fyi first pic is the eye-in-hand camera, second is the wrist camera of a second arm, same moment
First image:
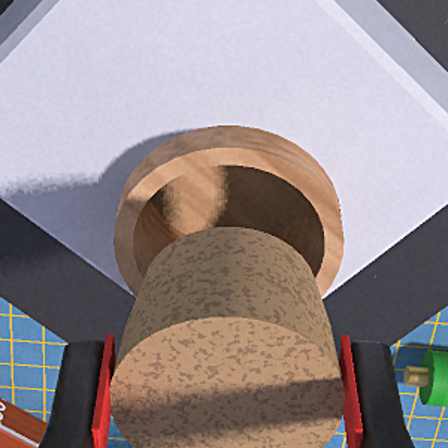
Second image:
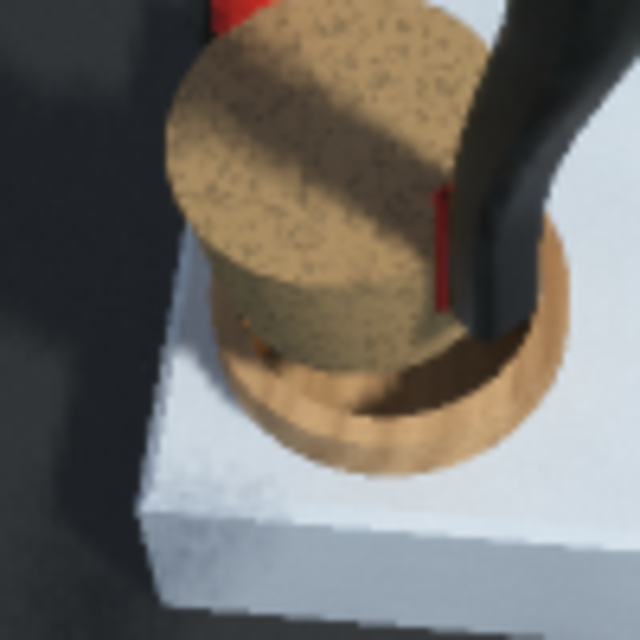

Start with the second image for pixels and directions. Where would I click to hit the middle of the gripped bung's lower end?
(363, 254)
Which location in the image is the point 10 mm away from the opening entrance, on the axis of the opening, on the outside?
(384, 234)
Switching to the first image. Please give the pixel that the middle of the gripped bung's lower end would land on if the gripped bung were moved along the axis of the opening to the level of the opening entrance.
(230, 261)
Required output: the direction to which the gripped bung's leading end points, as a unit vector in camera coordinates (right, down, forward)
[0.00, -0.61, 0.79]
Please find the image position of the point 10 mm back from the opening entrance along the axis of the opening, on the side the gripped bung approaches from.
(228, 284)
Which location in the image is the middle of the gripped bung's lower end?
(229, 296)
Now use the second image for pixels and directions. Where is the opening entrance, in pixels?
(388, 284)
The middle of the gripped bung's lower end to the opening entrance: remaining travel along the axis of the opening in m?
0.009 m
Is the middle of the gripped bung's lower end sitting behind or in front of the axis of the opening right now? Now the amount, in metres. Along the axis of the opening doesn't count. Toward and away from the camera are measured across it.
in front, 0.002 m
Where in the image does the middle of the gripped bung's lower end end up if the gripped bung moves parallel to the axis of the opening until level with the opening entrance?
(368, 300)
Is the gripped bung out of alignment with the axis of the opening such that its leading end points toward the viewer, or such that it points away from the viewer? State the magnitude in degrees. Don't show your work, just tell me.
away, 1 deg
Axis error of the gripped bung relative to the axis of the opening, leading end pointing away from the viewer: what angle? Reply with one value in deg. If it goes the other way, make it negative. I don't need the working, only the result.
1
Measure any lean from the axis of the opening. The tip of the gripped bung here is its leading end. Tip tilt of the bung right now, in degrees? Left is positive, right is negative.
-3°
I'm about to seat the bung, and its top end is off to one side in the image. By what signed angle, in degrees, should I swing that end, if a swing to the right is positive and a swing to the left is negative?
3°
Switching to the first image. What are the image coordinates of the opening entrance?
(228, 247)
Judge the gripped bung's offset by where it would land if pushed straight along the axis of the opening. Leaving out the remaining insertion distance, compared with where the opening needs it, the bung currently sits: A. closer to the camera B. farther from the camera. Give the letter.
B
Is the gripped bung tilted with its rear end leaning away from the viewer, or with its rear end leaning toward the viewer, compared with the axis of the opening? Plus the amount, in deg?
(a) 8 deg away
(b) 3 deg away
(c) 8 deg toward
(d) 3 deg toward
b
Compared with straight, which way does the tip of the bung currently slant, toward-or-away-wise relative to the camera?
Toward the camera
